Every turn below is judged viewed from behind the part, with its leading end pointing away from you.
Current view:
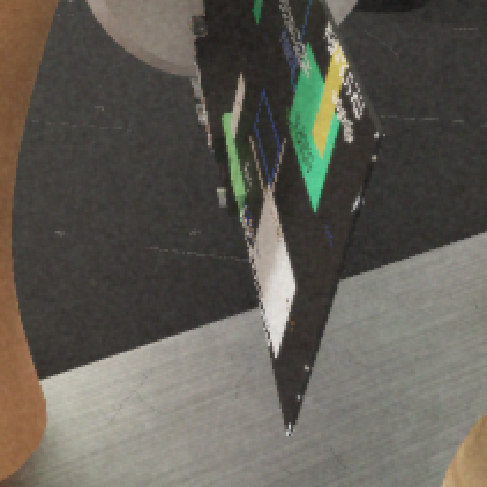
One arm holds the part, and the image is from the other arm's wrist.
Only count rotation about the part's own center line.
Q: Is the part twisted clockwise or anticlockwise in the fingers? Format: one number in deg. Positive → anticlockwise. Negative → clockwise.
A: 17
